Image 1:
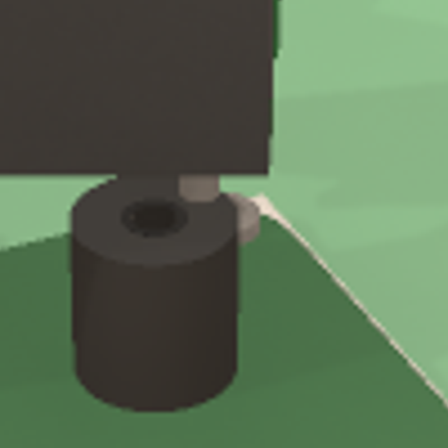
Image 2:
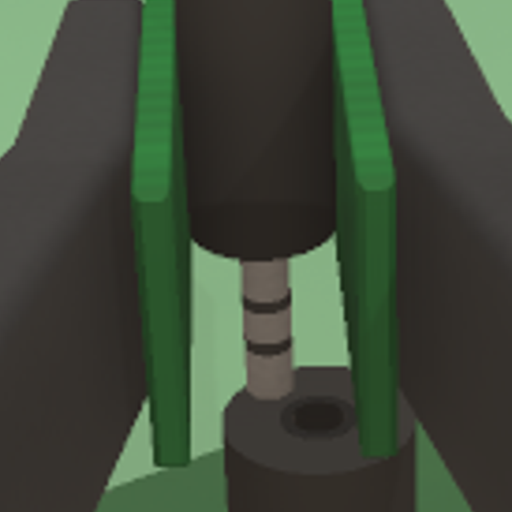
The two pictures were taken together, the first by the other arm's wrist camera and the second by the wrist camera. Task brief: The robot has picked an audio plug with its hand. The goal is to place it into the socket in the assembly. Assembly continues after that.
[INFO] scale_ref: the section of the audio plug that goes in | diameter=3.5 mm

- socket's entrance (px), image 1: (154, 218)
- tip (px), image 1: (199, 196)
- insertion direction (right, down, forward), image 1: [-0.07, 0.81, 0.58]
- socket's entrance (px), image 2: (318, 417)
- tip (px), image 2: (270, 391)
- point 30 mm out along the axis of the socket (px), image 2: (306, 31)
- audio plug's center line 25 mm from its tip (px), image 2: (256, 81)
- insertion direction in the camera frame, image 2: [0.05, 0.85, 0.52]
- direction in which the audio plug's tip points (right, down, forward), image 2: [0.05, 0.85, 0.52]
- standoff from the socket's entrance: 0.1 mm
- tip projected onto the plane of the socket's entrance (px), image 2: (270, 393)
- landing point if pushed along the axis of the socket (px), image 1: (199, 197)

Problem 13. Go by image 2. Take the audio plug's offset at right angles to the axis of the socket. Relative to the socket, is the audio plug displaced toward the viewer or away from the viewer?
Away from the viewer

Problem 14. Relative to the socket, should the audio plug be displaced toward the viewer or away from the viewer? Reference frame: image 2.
Toward the viewer

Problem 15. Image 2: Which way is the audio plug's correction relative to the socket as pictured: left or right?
Right

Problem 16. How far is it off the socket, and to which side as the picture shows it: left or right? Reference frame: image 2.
3.4 mm to the left
